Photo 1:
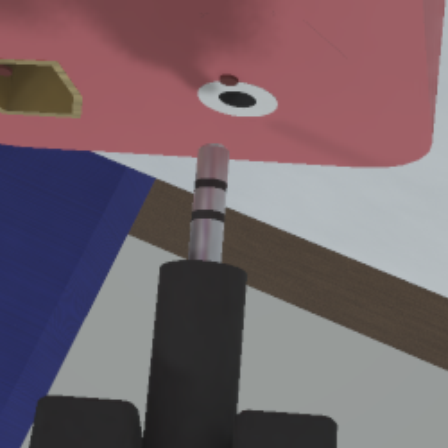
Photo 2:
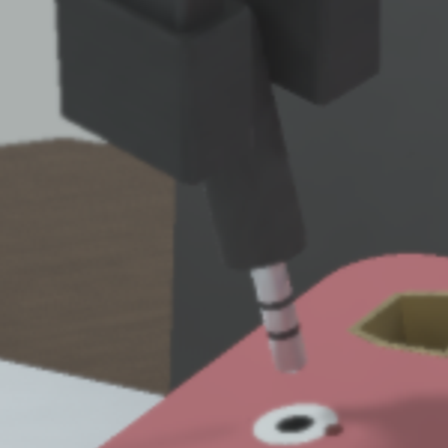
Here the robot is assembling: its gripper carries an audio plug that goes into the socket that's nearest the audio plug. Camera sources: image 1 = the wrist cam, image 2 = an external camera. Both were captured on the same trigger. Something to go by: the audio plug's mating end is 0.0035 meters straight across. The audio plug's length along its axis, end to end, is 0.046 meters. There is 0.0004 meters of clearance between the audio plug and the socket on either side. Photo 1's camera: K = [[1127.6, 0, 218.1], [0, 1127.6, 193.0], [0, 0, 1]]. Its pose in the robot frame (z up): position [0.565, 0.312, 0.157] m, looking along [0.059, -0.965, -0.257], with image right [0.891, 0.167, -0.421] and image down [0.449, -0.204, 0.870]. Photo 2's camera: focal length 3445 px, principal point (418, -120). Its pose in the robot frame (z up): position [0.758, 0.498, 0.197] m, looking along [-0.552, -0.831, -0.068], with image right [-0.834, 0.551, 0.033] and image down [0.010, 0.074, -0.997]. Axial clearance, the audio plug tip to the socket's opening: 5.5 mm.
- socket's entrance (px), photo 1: (237, 99)
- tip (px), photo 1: (214, 147)
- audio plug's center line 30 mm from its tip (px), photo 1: (190, 425)
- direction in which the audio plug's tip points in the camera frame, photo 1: [0.08, -0.95, 0.31]
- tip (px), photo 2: (292, 367)
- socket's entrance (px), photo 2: (295, 424)
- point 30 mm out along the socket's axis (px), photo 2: (254, 161)
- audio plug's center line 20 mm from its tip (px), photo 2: (251, 197)
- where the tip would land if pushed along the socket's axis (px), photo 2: (299, 415)
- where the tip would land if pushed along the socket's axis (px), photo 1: (221, 101)
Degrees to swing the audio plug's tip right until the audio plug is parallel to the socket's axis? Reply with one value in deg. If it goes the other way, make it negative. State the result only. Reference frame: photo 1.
4.1
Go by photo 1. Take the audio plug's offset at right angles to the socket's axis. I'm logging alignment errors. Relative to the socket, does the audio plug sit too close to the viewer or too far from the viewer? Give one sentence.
It sits too far from the viewer.
